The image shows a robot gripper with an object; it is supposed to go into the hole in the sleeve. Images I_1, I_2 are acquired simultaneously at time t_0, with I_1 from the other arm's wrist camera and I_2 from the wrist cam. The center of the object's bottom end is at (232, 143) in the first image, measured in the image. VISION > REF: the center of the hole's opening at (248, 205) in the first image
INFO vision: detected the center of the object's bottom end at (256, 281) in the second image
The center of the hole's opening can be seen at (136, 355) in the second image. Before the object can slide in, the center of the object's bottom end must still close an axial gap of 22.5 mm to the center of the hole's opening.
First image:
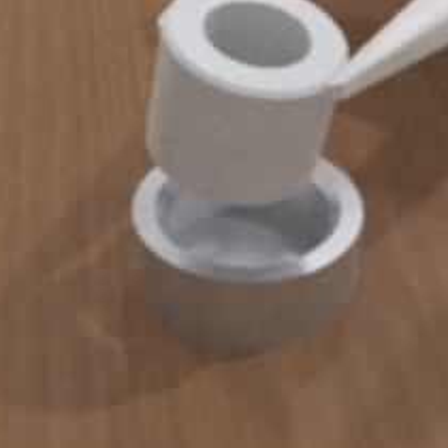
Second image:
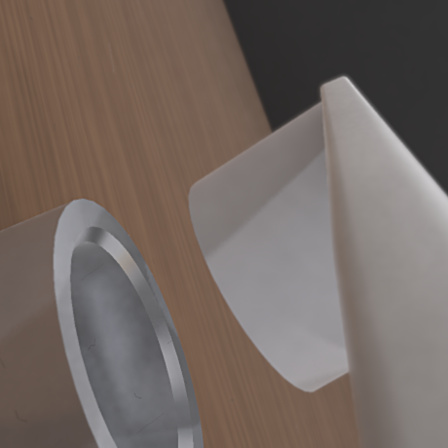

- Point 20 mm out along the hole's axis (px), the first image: (249, 137)
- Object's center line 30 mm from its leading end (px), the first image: (256, 38)
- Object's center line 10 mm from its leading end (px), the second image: (305, 252)
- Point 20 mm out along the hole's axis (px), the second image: (245, 314)
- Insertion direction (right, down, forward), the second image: [-0.91, 0.39, 0.16]
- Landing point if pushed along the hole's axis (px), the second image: (138, 326)
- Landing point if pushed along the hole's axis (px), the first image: (232, 221)
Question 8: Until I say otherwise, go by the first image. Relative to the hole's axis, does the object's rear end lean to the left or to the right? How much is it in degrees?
Right, 9°
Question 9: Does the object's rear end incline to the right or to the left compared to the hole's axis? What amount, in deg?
Right, 9°
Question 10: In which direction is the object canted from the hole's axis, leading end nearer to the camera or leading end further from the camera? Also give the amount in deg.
Further, 7°
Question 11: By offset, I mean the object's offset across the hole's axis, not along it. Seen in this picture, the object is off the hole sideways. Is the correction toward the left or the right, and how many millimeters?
Toward the right, 4 mm
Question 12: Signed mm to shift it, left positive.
-4 mm
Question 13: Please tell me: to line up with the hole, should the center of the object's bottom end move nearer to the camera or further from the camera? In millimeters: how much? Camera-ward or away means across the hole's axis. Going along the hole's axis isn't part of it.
Further, 6 mm
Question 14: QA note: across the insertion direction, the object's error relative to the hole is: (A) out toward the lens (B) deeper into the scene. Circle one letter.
A
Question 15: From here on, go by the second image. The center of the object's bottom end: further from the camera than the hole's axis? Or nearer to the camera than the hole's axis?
Further
